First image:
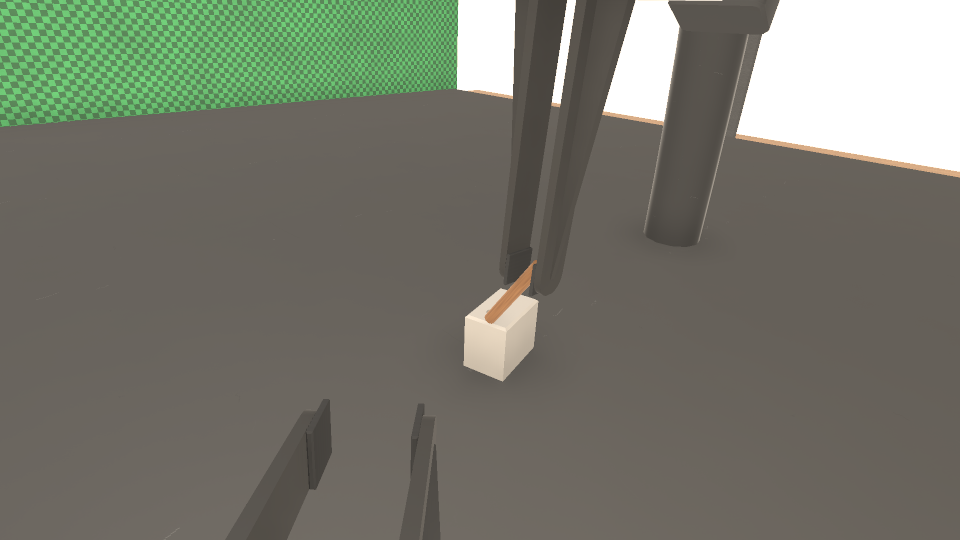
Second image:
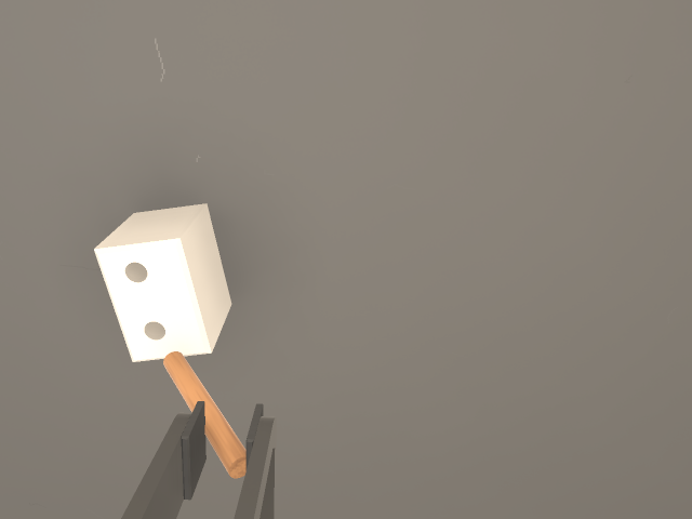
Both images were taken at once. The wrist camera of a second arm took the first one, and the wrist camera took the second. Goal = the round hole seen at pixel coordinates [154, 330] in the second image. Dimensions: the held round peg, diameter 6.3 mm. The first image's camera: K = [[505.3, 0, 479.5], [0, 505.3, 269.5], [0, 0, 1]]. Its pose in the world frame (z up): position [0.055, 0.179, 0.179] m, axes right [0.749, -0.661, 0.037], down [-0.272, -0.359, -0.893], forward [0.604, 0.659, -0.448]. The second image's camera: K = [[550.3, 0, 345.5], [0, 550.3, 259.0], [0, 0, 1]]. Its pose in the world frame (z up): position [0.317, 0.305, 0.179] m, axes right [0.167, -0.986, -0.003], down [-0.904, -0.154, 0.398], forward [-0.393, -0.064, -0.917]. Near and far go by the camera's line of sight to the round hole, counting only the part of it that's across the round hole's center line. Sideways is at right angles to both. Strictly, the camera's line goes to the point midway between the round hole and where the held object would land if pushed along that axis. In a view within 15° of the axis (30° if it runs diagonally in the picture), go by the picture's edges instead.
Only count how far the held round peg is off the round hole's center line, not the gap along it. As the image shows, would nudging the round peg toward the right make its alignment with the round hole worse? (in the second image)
Yes

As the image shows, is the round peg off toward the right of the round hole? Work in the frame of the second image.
Yes

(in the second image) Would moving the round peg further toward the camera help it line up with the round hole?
Yes

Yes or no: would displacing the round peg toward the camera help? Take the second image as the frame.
Yes

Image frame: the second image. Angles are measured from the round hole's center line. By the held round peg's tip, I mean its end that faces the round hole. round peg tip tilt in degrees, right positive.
-30

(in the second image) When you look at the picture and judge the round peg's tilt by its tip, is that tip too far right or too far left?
The tip is too far left.
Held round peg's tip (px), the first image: (489, 318)
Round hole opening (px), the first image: (492, 312)
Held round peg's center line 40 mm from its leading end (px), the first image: (527, 277)
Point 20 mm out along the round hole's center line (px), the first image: (494, 280)
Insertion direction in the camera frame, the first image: [-0.04, 0.89, 0.45]
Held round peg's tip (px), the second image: (173, 360)
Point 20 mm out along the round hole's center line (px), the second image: (131, 368)
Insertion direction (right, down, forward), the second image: [0.00, -0.40, 0.92]
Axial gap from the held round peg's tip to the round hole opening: 0.2 cm
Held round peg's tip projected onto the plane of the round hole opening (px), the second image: (175, 355)
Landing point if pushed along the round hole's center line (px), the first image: (489, 322)
